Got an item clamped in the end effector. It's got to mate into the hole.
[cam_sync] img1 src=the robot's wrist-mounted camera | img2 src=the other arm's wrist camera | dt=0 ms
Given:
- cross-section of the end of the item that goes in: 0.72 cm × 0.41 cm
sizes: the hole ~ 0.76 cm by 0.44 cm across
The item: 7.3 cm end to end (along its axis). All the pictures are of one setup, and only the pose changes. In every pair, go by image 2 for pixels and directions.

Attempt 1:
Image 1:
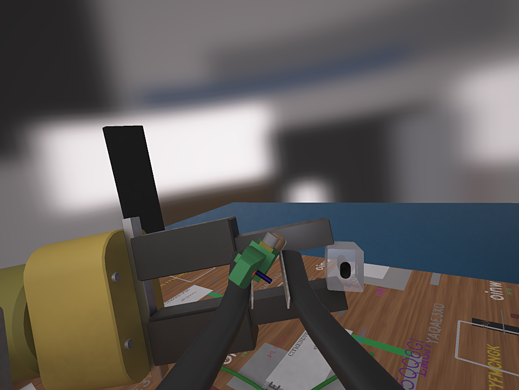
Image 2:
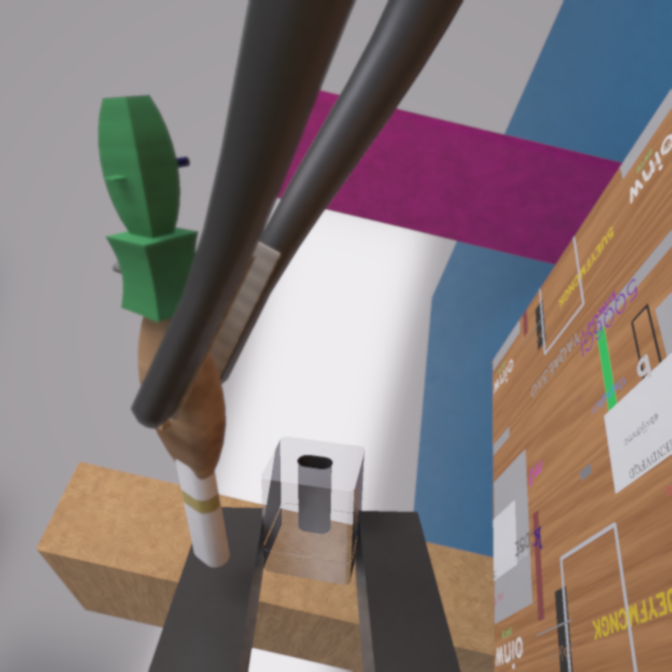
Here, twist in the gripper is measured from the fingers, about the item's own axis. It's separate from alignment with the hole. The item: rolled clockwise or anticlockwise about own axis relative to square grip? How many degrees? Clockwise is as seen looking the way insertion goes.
Clockwise, 31.4°

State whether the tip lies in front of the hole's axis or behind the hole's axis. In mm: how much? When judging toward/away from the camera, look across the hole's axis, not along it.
In front, 26 mm

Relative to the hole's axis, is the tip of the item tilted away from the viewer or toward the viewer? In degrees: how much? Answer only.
Away, 0.3°

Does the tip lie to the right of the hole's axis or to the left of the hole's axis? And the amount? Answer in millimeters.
Left, 20 mm

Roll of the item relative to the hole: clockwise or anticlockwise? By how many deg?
Clockwise, 30.4°
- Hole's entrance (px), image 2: (315, 461)
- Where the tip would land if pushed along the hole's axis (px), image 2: (212, 556)
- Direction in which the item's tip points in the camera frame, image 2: [0.06, 0.92, 0.40]

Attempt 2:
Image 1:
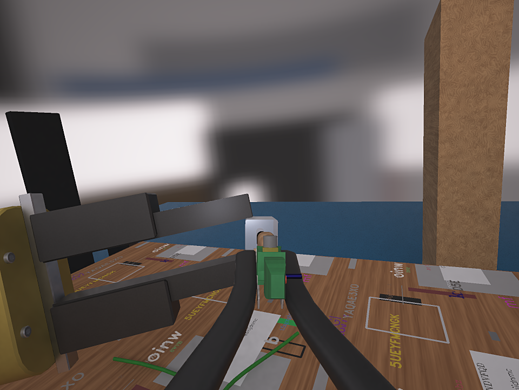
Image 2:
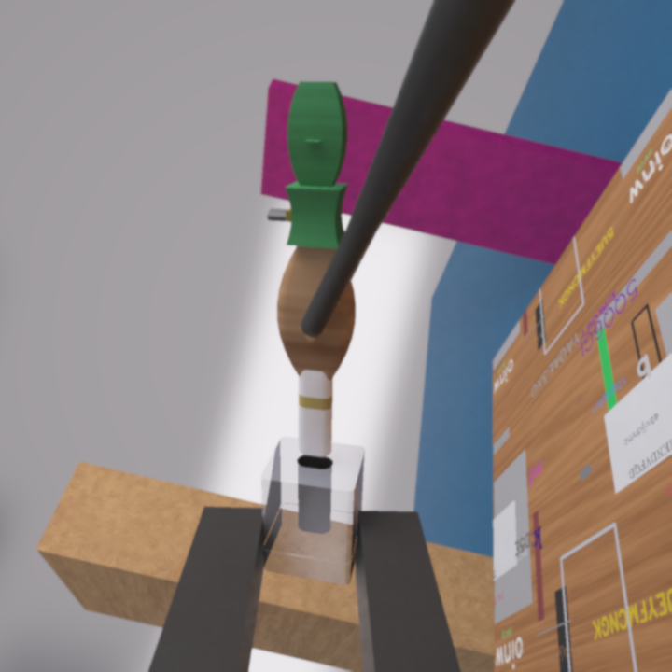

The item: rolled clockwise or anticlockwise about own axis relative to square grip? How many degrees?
0.0°

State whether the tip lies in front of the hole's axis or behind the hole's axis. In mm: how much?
0 mm

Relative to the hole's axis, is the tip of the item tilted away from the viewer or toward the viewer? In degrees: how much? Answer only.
0.0°

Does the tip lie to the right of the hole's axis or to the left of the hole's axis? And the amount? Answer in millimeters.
0 mm

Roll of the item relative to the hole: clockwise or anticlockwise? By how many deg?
0.0°
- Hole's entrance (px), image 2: (315, 461)
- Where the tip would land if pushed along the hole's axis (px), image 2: (315, 461)
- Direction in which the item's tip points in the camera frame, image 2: [-0.02, 0.92, 0.39]

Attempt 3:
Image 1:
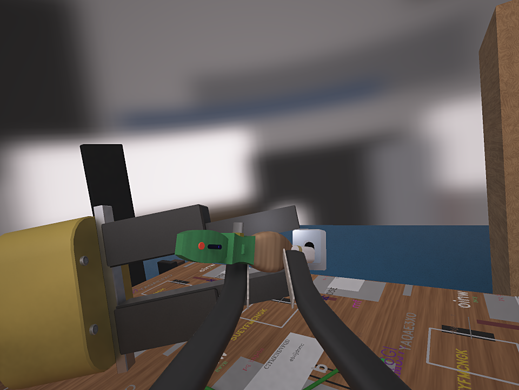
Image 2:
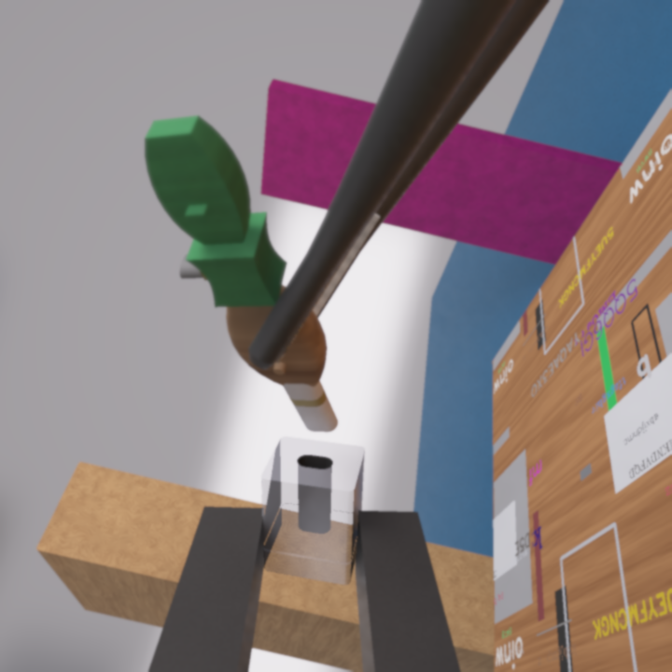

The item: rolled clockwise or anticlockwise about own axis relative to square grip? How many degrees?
Clockwise, 4.8°

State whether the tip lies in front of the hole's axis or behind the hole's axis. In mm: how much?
0 mm

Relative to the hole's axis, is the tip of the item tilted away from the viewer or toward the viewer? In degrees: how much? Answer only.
Away, 31.5°

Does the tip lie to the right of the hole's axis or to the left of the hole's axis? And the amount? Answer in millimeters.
Right, 1 mm

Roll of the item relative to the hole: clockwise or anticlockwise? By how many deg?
0.0°
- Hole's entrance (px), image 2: (315, 461)
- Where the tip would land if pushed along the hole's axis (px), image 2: (321, 462)
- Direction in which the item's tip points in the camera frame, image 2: [0.22, 0.57, 0.79]
